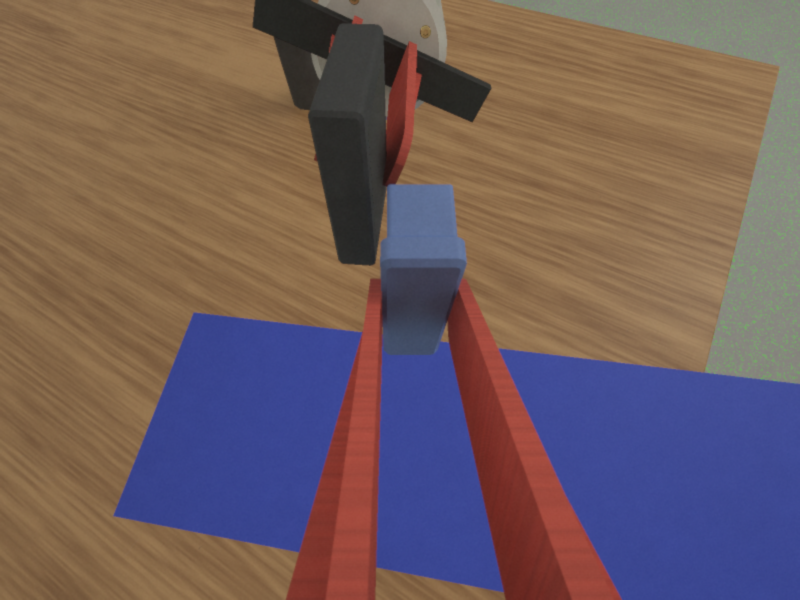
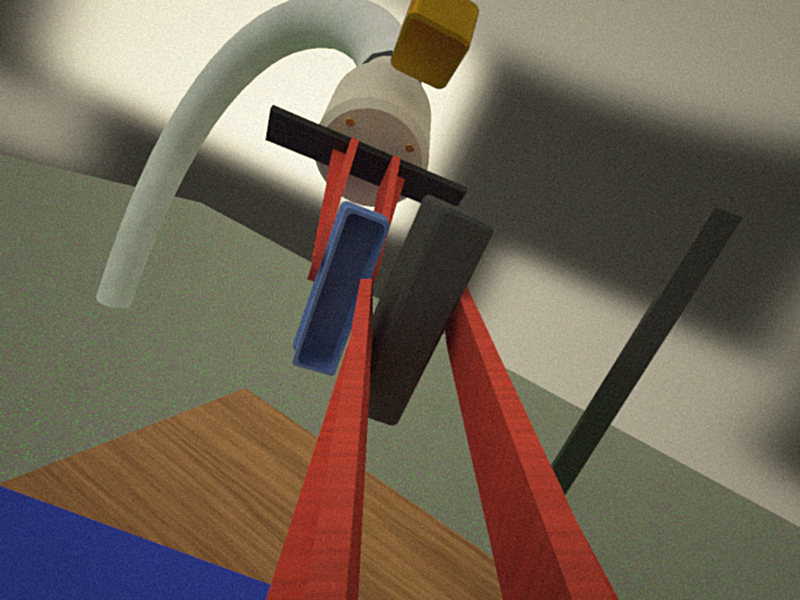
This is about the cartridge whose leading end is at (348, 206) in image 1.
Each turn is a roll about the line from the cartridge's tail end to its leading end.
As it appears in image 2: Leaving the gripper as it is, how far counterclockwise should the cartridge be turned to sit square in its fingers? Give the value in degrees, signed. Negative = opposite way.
22
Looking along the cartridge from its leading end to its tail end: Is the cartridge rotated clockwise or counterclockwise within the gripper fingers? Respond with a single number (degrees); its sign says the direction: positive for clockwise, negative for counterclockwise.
-22
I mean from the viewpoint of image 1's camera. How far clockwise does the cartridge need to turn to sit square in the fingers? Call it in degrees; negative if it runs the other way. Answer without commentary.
22
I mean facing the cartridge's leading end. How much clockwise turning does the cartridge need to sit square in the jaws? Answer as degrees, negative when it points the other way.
22
